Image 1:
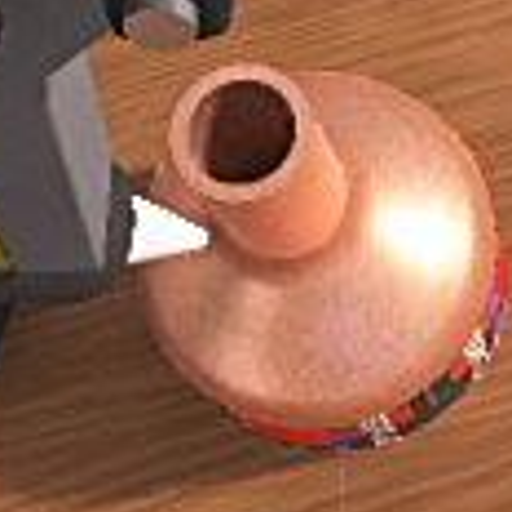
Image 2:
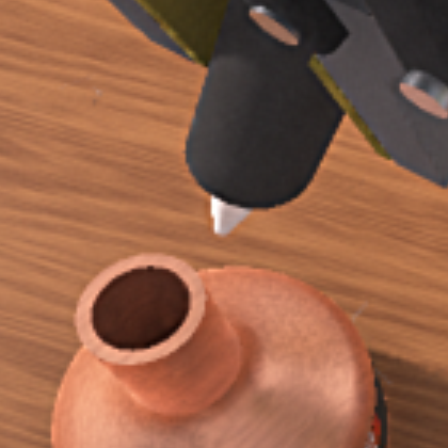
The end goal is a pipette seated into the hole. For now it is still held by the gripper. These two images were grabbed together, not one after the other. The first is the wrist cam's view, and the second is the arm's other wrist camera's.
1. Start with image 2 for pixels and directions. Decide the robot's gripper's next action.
Swing the pipette's top 21.8 deg left, pivoting on its tip. Shift the pipette 10.1 mm left and 11.7 mm down in the image. Then slide it straight in.
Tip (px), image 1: (199, 238)
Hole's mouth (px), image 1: (241, 132)
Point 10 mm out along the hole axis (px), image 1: (221, 100)
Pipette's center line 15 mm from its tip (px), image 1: (123, 229)
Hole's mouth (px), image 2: (141, 307)
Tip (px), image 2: (222, 229)
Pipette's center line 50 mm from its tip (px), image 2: (292, 55)
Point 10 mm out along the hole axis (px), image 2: (120, 280)
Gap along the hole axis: 5.0 mm
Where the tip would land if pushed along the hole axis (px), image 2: (230, 243)
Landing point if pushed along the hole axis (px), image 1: (210, 251)
